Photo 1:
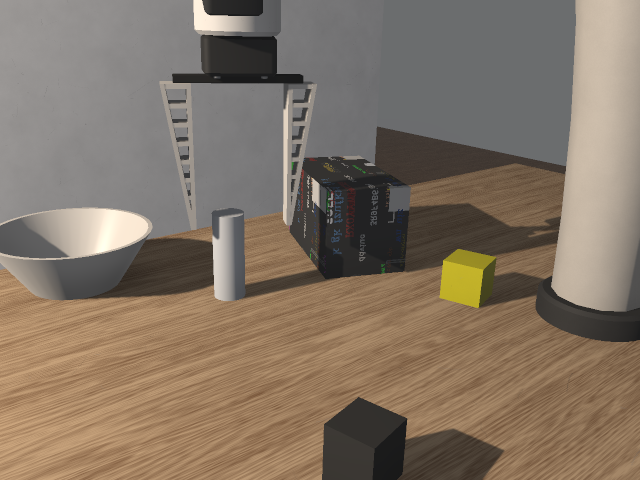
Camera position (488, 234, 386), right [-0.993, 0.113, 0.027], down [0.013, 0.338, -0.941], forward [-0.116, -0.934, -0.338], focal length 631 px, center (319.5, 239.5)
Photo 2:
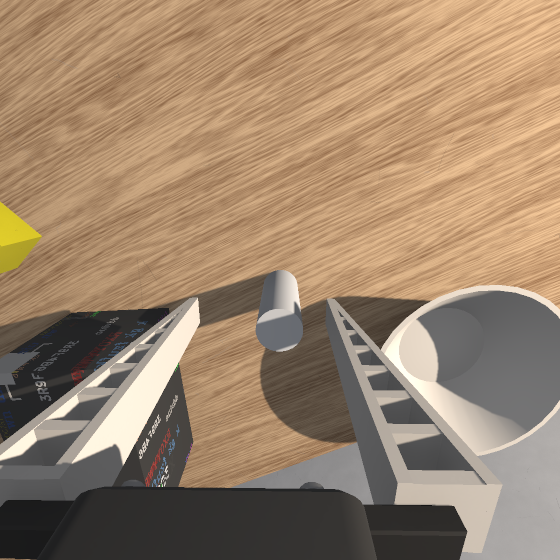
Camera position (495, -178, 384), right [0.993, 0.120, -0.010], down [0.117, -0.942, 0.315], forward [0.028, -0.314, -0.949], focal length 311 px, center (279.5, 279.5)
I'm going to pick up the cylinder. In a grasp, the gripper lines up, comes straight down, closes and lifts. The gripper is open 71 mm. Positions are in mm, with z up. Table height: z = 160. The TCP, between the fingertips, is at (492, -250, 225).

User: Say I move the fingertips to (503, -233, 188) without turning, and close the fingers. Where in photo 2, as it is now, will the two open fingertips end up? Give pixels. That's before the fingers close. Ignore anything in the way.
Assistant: (229, 265) and (338, 265)

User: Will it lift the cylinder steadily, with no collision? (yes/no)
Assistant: no
